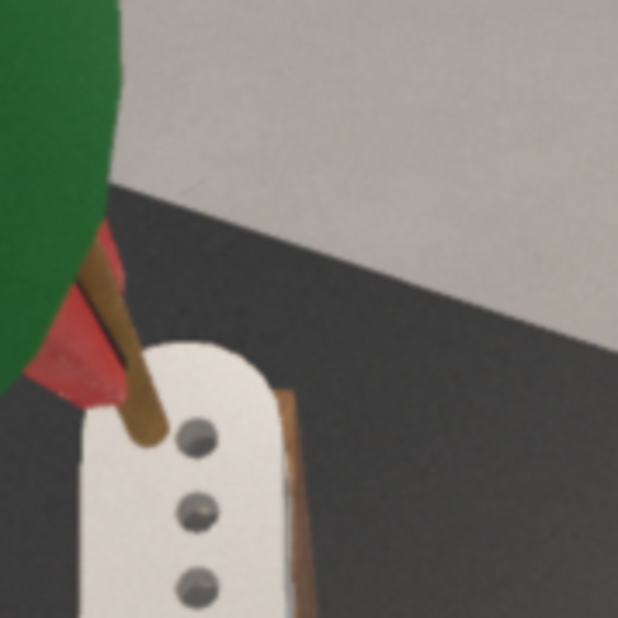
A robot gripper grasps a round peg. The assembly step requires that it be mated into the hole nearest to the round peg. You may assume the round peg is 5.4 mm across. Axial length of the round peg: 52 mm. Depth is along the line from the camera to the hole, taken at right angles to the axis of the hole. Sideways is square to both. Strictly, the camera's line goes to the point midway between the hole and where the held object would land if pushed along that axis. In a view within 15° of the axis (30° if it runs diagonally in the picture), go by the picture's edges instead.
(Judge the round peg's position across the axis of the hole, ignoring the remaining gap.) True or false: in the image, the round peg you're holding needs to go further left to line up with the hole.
False

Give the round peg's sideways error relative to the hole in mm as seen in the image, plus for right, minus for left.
-2.3 mm
